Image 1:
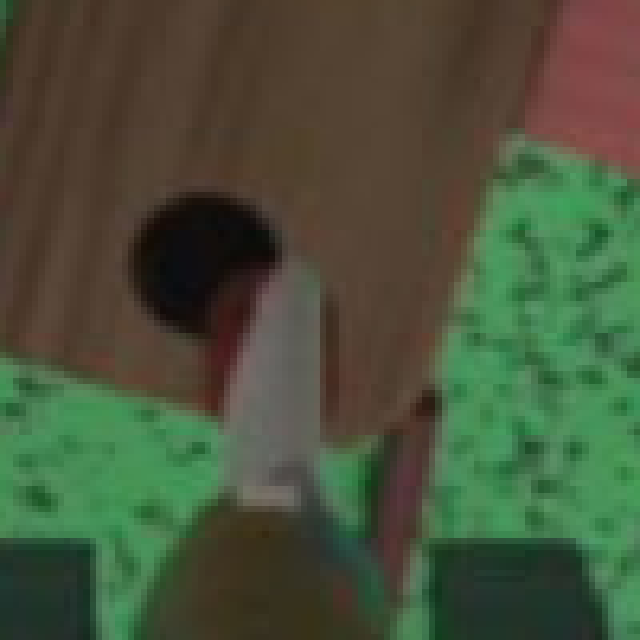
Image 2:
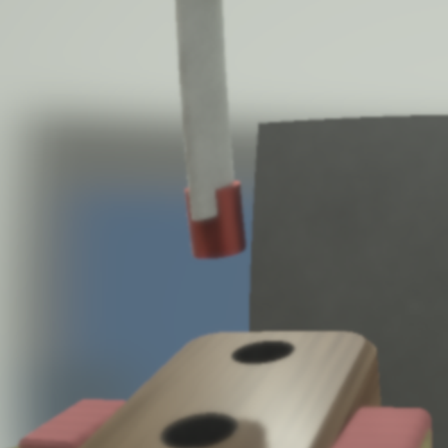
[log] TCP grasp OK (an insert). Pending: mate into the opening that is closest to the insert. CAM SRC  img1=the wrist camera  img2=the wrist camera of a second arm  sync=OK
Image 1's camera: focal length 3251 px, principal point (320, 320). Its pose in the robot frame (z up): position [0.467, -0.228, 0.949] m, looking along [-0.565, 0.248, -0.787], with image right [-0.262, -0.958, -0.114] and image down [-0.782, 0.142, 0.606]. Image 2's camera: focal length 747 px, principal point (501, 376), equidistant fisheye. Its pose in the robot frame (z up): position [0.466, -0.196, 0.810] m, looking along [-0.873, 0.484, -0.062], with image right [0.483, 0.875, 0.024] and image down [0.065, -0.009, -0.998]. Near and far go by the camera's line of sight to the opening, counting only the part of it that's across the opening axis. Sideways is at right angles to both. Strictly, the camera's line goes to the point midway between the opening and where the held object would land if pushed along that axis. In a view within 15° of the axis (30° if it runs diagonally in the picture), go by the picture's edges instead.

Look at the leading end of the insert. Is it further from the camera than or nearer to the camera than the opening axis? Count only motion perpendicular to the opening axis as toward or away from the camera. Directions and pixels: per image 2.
nearer
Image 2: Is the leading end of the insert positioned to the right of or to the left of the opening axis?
left
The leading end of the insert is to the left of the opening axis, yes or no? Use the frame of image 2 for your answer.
yes
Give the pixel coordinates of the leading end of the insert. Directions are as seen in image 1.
(272, 328)
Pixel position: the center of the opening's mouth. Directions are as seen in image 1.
(206, 266)
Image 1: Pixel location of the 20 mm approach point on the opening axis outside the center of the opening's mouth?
(192, 388)
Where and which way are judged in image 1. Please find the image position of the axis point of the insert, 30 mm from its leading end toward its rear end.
(265, 556)
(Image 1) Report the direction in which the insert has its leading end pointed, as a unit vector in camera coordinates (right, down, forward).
[0.00, -0.32, 0.95]
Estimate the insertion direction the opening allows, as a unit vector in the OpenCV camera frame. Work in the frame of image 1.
[0.00, -0.32, 0.95]
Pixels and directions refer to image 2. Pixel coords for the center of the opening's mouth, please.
(263, 351)
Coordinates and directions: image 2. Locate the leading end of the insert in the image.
(219, 252)
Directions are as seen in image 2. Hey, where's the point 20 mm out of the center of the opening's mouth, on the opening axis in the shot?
(246, 198)
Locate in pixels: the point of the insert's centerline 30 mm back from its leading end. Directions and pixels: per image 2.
(200, 5)
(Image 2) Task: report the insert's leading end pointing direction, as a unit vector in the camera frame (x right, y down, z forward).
[0.01, 0.92, 0.40]
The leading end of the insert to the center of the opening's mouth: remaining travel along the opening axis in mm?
14 mm
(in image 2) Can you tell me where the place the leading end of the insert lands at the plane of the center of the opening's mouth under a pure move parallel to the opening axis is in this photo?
(233, 358)
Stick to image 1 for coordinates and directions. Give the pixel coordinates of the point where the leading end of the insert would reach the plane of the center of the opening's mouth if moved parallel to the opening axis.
(275, 246)
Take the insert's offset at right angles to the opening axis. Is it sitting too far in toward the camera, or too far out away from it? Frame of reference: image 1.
Too far in toward the camera
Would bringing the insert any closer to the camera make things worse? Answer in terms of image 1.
Yes
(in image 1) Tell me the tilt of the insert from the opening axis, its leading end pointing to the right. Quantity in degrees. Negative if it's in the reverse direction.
0
